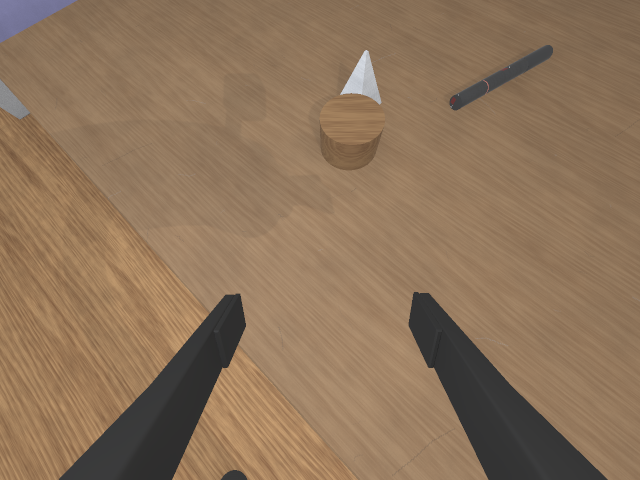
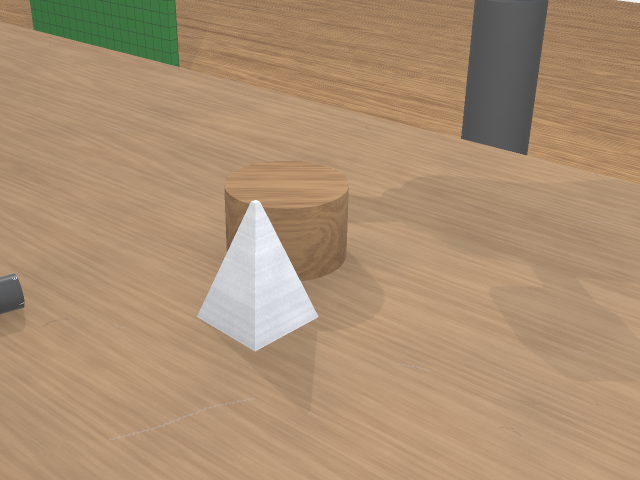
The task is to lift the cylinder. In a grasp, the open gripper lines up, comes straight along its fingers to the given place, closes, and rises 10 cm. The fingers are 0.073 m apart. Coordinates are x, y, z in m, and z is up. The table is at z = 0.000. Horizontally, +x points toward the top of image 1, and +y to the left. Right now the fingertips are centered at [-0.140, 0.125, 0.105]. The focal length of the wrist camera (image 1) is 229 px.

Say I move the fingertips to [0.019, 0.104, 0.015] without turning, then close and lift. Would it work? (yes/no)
yes
